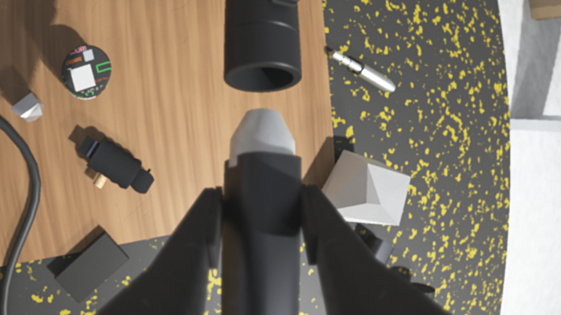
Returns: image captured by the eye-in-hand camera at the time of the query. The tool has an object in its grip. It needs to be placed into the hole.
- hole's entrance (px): (262, 79)
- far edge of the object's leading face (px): (263, 118)
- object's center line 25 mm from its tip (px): (260, 192)
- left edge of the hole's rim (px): (232, 80)
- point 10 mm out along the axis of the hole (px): (263, 104)
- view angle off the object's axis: 72.8°
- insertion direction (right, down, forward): [-0.04, -0.99, 0.11]
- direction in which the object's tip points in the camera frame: [0.02, -0.99, 0.11]
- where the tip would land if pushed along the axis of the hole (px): (261, 59)
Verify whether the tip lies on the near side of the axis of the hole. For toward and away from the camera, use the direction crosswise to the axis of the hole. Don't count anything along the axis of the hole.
yes
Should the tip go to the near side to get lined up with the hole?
no
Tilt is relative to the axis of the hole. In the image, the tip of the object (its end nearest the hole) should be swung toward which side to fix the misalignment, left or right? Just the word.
left
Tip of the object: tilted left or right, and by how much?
Right by 3.2°
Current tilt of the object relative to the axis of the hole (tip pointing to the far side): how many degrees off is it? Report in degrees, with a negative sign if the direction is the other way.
-0.3
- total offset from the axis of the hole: 17 mm
